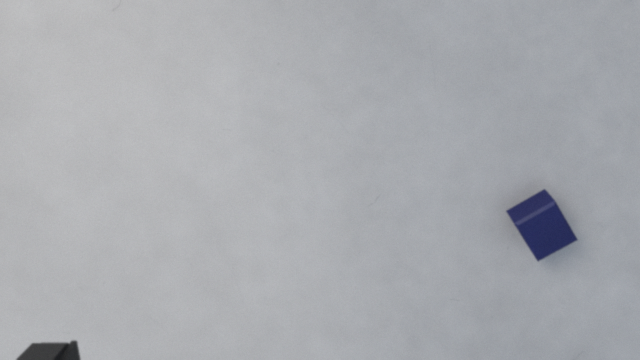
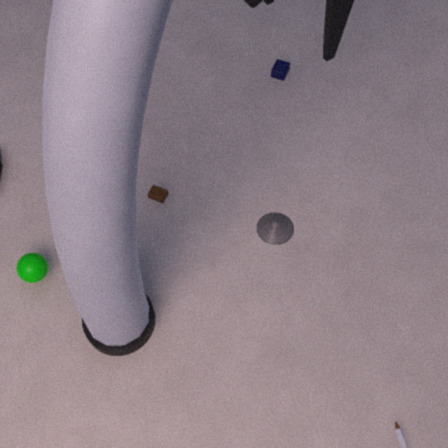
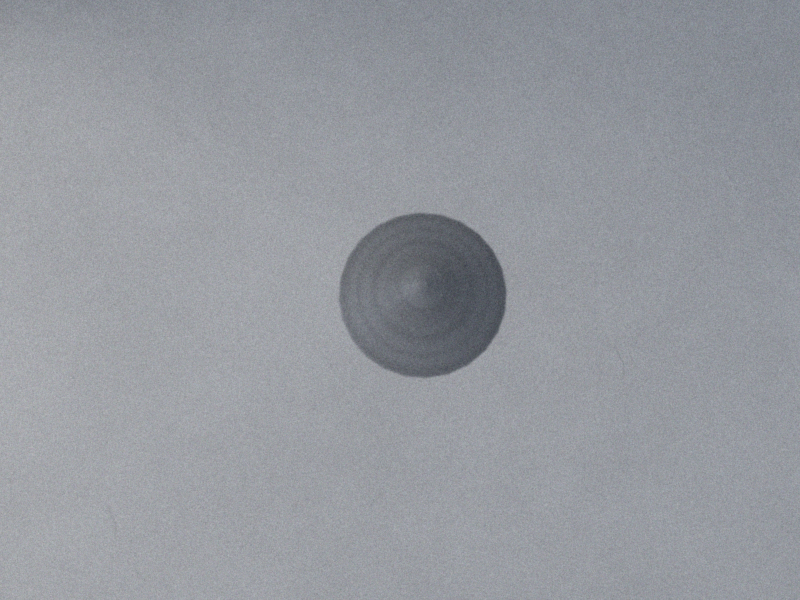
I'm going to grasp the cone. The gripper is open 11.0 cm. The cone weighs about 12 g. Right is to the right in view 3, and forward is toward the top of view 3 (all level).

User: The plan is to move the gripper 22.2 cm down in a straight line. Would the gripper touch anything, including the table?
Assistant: Yes
